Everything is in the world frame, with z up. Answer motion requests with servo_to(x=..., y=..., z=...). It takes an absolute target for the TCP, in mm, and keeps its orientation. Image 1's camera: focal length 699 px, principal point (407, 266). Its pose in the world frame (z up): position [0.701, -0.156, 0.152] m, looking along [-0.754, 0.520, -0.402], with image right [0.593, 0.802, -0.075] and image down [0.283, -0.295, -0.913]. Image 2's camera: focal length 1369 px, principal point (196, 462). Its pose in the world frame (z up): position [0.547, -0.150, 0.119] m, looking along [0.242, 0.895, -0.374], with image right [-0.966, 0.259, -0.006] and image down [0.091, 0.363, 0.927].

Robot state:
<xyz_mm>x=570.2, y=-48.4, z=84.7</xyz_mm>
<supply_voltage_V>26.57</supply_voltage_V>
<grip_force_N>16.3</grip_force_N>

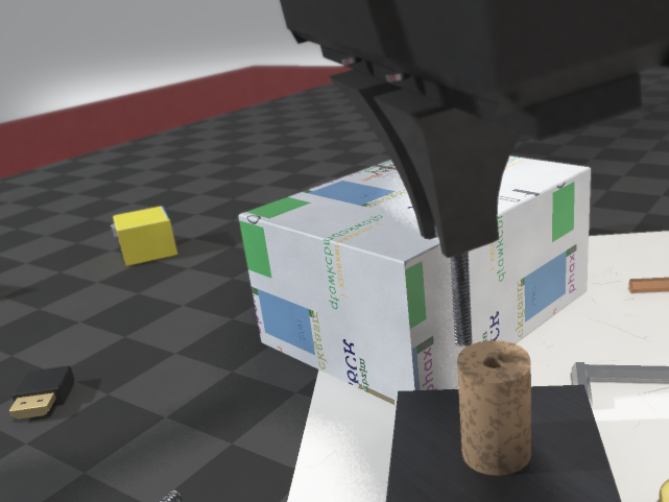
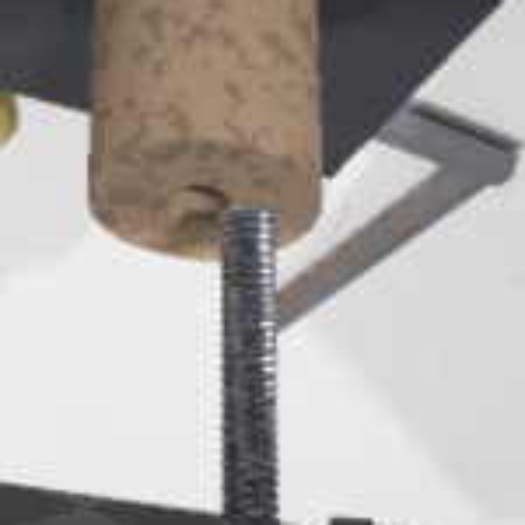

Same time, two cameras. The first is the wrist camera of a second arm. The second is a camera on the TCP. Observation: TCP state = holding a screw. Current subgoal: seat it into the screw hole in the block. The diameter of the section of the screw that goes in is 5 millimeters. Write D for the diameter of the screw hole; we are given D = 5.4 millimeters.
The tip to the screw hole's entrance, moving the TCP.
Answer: servo_to(x=576.3, y=-42.8, z=78.8)
